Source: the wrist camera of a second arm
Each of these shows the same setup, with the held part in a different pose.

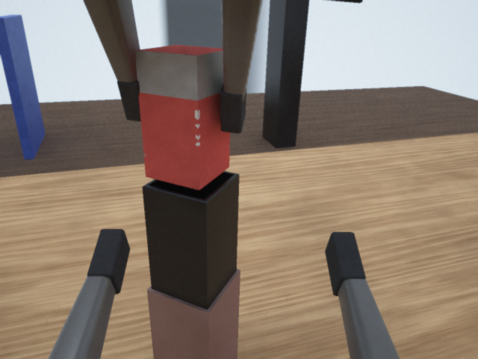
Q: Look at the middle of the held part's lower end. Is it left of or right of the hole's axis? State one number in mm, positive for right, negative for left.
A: -1.4
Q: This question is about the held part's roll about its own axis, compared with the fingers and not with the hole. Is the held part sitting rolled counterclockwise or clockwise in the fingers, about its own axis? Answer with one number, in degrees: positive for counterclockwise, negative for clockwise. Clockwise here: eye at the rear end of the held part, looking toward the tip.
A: -17
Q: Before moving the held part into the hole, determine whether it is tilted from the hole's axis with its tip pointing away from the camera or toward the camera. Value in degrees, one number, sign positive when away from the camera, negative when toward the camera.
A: 0
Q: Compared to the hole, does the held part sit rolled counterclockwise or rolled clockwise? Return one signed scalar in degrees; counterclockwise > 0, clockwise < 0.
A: -1

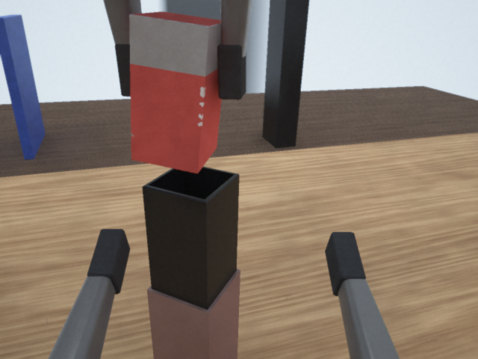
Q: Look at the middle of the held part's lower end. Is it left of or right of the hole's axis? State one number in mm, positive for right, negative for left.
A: -5.6
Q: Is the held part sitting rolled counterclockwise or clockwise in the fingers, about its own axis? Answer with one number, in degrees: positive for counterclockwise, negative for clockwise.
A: -3
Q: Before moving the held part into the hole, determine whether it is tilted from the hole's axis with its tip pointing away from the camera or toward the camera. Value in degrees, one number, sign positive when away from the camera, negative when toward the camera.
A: +3
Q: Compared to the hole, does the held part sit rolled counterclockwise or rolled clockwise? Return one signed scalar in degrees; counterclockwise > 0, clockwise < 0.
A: +13

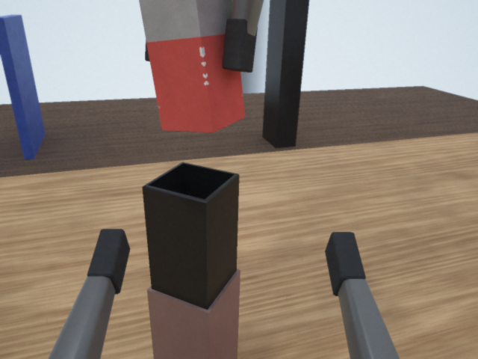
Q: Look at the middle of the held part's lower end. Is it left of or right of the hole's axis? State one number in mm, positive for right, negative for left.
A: +5.0
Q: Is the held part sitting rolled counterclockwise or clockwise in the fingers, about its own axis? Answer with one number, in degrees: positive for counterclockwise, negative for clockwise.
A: -5
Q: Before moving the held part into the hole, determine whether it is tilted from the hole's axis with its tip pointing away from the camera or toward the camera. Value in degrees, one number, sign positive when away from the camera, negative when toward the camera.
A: -4
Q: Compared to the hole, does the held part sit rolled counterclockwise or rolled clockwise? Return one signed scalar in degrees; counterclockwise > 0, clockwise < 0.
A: -5

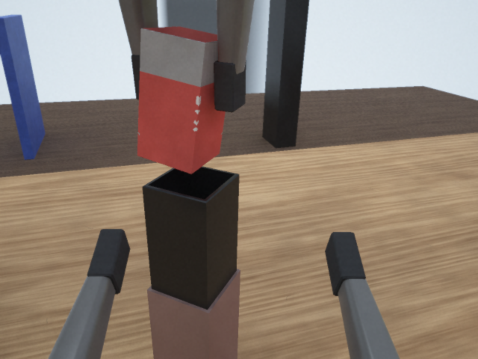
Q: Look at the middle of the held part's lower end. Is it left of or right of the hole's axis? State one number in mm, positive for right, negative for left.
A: -4.6
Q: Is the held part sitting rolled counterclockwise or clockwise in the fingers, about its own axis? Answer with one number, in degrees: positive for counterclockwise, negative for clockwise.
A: 0
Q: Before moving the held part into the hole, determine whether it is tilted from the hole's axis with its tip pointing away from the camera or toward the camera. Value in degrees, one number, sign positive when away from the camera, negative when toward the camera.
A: +4
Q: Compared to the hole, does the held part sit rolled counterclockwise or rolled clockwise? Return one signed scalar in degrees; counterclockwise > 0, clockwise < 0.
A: +2

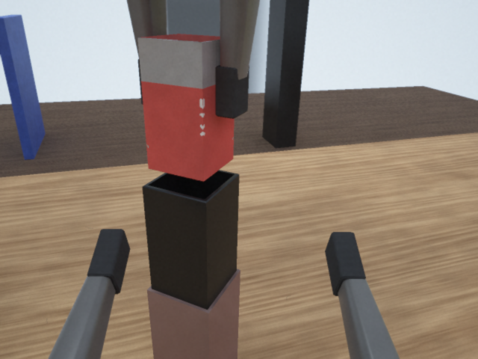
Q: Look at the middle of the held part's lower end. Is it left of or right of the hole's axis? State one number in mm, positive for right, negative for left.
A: 0.0
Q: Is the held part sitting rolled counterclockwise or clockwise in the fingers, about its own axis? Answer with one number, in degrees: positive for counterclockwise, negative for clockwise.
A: 0
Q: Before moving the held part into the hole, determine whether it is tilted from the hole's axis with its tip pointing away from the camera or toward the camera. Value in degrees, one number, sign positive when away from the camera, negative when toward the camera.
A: 0
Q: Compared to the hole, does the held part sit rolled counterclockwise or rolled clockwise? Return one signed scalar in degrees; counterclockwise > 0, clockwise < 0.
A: 0

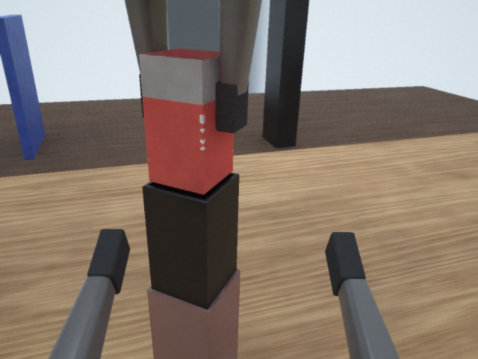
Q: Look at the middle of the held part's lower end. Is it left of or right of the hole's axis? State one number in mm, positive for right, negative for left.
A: 0.0
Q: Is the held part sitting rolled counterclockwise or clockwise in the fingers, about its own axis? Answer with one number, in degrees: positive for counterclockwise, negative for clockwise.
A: 0
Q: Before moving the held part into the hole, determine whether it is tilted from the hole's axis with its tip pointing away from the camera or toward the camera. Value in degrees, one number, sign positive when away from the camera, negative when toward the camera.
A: 0
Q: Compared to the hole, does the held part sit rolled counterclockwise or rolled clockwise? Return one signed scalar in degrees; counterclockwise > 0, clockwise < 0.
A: 0

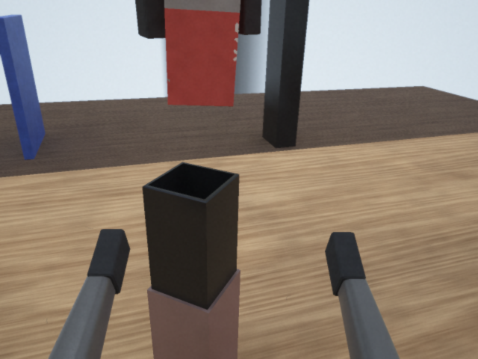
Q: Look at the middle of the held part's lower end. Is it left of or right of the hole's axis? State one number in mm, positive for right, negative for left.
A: +3.6
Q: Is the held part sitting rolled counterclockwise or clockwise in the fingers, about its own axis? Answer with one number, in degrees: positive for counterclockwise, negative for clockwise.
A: -21
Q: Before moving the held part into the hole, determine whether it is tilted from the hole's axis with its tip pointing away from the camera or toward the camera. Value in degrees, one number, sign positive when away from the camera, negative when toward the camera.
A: +9
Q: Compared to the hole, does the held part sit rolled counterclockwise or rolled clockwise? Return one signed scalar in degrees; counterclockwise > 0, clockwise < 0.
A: +31
